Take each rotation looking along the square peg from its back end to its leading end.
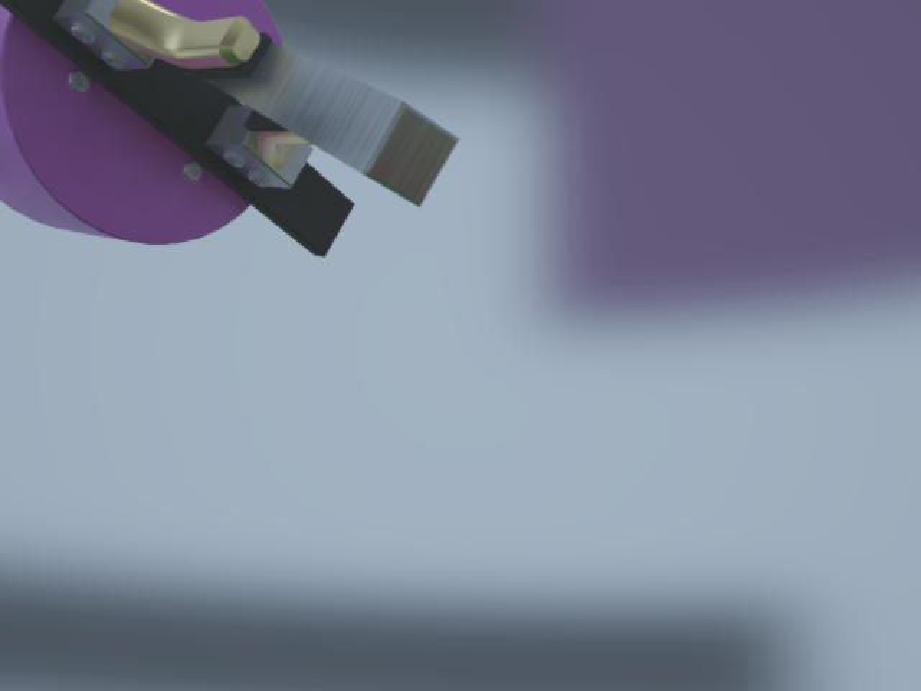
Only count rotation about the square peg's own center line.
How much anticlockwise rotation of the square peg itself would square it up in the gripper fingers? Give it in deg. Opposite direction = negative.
11
